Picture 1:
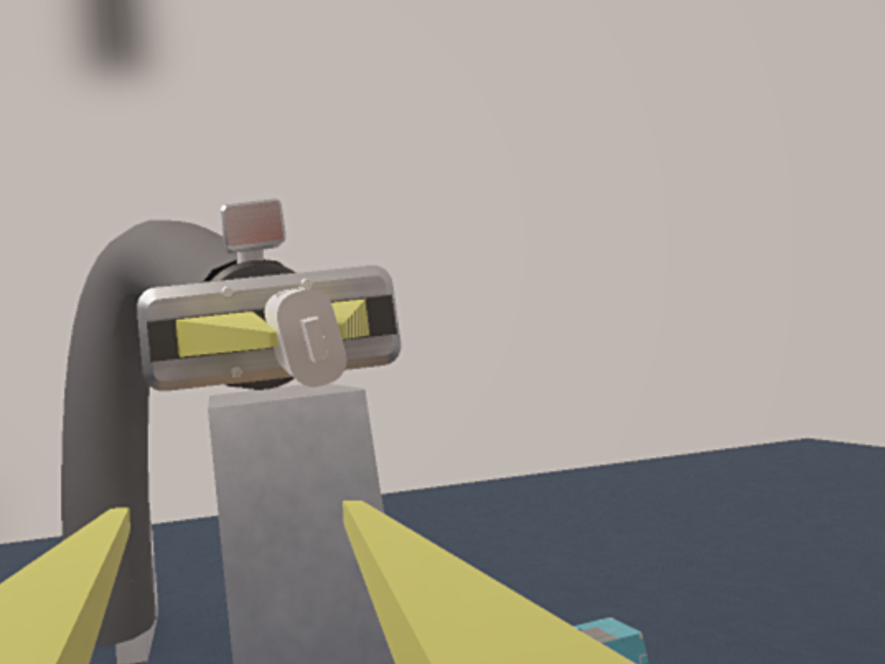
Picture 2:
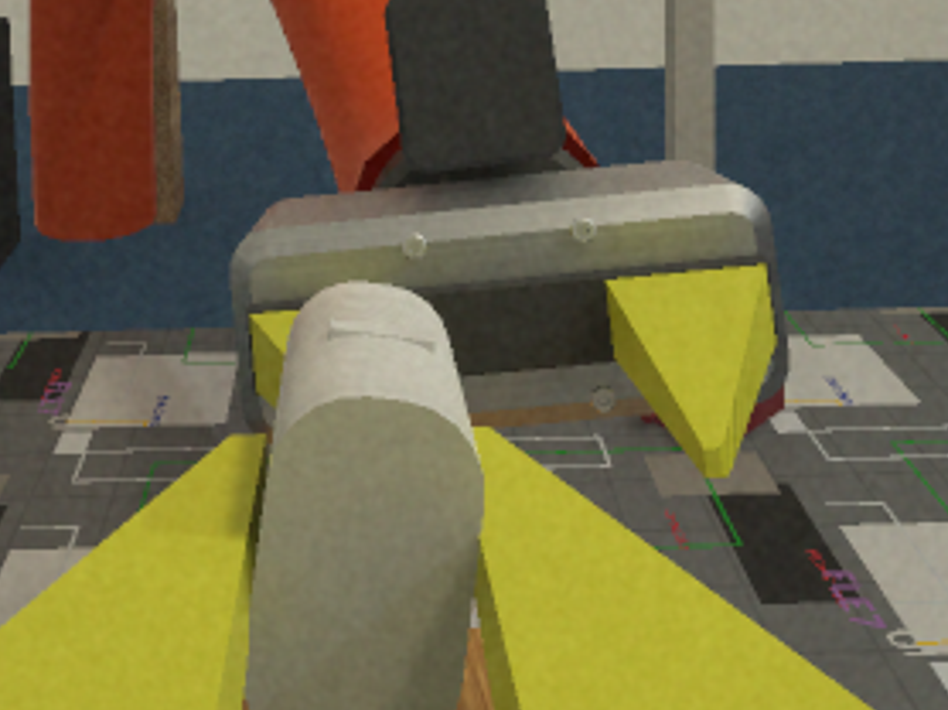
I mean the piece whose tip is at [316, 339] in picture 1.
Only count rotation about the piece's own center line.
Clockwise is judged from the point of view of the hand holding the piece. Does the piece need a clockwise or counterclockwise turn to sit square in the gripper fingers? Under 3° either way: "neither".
counterclockwise
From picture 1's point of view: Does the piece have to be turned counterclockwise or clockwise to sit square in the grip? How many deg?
clockwise, 9°
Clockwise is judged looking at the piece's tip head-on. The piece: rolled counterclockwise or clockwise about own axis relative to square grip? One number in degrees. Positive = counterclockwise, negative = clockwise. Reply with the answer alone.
9
